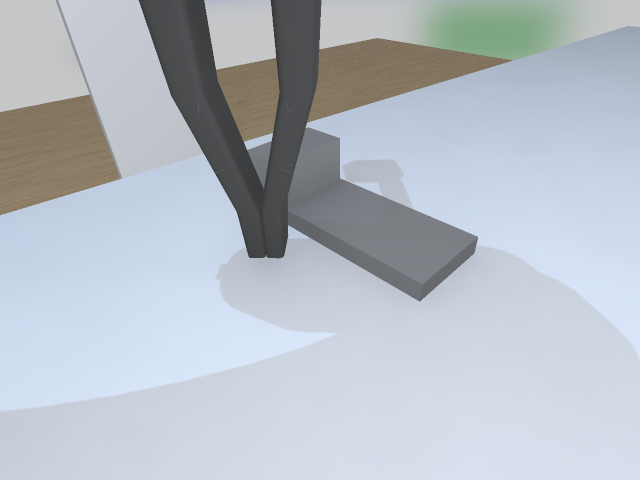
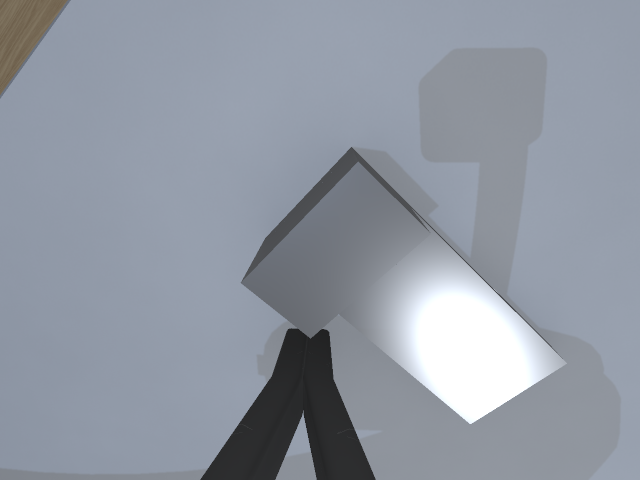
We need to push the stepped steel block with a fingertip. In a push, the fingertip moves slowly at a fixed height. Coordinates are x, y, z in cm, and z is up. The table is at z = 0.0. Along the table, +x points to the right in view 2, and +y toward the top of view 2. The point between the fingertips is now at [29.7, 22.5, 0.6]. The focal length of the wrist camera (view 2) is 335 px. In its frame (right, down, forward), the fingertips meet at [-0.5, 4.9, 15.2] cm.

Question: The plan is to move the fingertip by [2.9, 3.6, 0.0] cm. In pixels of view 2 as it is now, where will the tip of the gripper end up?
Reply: [378, 280]

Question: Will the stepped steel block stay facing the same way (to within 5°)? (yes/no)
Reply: yes
